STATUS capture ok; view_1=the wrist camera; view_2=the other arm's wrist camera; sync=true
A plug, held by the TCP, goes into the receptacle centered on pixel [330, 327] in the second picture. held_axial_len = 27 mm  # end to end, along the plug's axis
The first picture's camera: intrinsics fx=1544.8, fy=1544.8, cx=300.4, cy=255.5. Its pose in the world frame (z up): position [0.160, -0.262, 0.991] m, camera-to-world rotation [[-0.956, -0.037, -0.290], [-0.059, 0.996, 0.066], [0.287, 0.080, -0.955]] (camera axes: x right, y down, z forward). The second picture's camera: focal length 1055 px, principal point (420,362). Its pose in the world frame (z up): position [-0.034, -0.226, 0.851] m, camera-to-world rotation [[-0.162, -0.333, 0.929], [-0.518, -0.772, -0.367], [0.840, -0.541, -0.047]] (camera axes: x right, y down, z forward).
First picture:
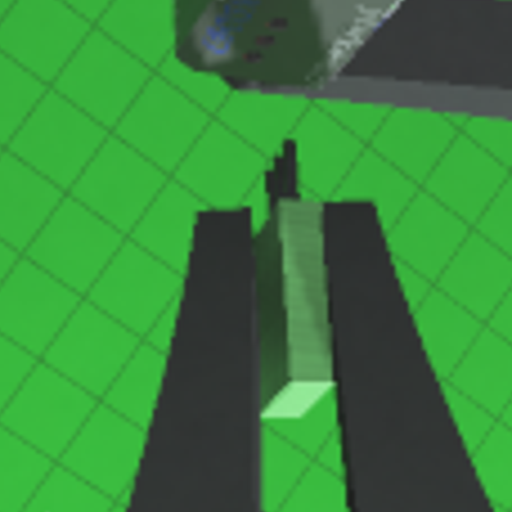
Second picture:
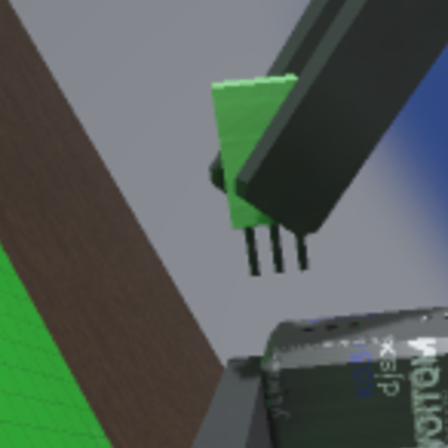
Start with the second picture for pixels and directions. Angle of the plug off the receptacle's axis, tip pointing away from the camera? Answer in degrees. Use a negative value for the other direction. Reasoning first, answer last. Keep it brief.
If it were straight, the plug would be seen about 76° from end-on
It's seen about 76° from end-on
Its back end leans 76 - 76 = 0°
Answer: 0

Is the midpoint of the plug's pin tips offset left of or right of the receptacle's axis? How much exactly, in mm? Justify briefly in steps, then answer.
Tip at (280,272), receptacle at (330,327)
Gap along the axis ≈ 10.0 mm
Pushed straight in, it lands at (288,338)
Its miss has a component of 43.1 px left
Scale that way ≈ 6.75 px/mm
Offset = 43.1 / 6.75 = 6.4 mm
Answer: 6.4 mm left

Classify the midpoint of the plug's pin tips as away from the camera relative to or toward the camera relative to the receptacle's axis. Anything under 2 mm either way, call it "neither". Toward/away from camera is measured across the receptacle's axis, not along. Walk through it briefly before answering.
The second picture: tip at (280,272), receptacle at (330,327)
The first picture: tip at (280,156), receptacle at (265,41)
Let g be the gap along the axis, d the offset away from the second picture's camera, and s the offset to the right in the second picture
s ≈ -6.4 mm
In the second picture it looks 8.6 mm out along the axis: 0.95 g + 0.3 d + 0.01 s = 8.6
In the first picture it looks 0.8 mm across the axis (right is positive): -0.95 d + 0.32 s = 0.8
Solving: g = 10.1 mm, d = -3.0 mm
Answer: toward

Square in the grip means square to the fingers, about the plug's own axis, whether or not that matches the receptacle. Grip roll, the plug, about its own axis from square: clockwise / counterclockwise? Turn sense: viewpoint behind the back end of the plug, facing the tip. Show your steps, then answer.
Across its tip, its midline runs from (251,276) to (308,269)
Square in the fingers, that would run from (252,278) to (306,267)
So it's rolled about 18° clockwise
Answer: clockwise

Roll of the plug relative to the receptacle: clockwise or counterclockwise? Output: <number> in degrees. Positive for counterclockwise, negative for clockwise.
+7

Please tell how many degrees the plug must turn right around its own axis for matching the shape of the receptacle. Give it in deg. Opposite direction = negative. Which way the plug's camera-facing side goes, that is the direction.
-7

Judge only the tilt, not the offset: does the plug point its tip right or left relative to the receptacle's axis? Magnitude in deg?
0°

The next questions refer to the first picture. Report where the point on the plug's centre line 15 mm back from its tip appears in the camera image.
(288,289)

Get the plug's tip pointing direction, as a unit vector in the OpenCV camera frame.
[-0.06, -0.92, 0.38]

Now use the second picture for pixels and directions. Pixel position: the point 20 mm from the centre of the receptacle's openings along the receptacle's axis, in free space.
(315,195)

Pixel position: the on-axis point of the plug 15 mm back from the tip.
(266,168)

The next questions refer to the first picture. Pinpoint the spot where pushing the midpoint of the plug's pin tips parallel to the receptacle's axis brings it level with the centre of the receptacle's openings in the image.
(274,73)
